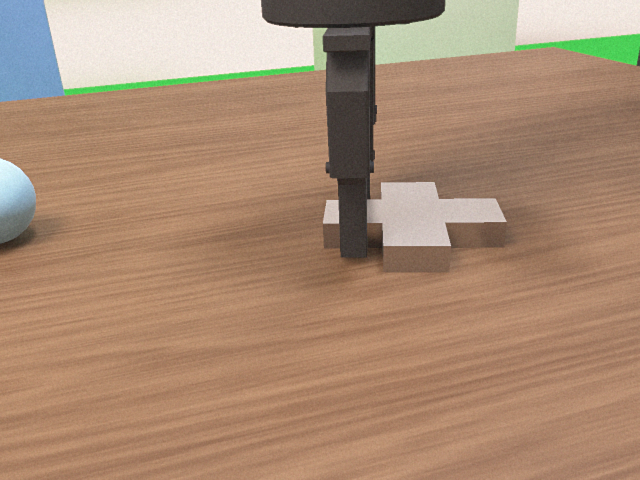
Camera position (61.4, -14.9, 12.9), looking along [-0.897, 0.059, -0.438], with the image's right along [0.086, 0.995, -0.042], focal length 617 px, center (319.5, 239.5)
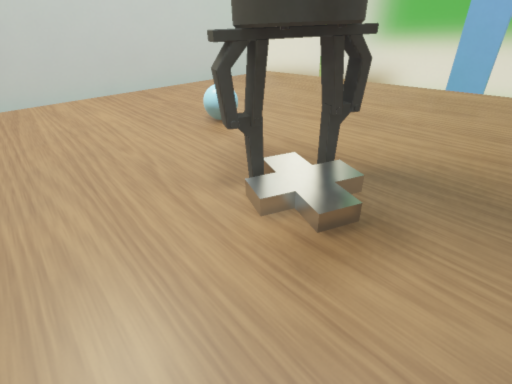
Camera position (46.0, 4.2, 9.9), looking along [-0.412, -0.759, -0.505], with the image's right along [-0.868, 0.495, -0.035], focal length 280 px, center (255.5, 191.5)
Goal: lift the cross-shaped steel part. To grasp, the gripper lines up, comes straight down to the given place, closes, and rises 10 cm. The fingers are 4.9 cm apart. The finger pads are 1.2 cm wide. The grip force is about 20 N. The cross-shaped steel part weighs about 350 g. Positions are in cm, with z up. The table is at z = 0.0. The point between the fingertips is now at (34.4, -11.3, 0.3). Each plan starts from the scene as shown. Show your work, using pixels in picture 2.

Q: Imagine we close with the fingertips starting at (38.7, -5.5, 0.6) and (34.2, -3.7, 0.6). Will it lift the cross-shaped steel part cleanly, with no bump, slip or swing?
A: Open fingertips: (290, 228) and (376, 217)
Their height above the table: 0.6 cm
Way in: clear.
The fingers overlap it by 0.6 cm from their tips.
They meet a corner or a slope.
That's too steep for friction to hold.
Answer: No.

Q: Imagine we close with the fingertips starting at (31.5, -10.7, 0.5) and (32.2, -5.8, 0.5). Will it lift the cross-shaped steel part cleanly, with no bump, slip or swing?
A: Open fingertips: (327, 163) and (370, 192)
Their height above the table: 0.5 cm
Way in: clear.
The fingers overlap it by 0.7 cm from their tips.
Width at the pads: 2.7 cm
Once gripped, the pads press on it head-on.
Weight: about 350 g
Center of mass: (303, 185), 3.4 cm horizontally from the middle of where it's gripped
The pads can hold that.
Answer: Yes.
